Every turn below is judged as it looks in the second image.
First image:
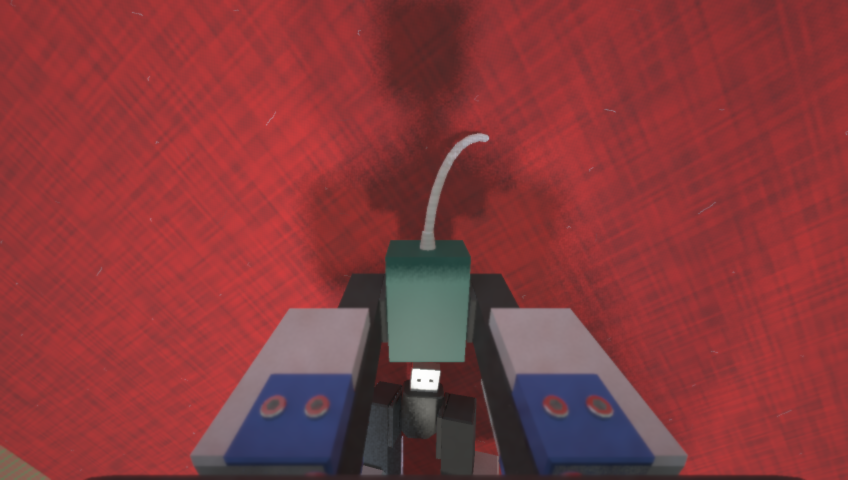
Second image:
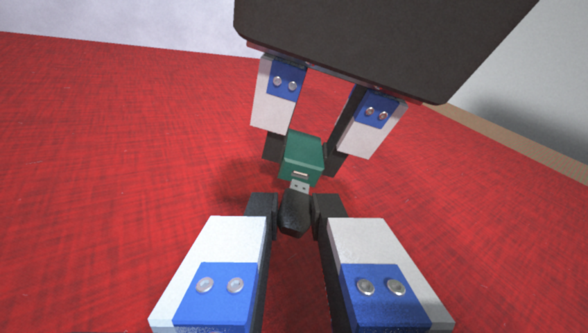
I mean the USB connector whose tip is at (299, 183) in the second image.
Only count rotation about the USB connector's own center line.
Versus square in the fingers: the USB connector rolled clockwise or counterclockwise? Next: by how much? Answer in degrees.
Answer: clockwise, 17°

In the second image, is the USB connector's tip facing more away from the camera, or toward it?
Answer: away
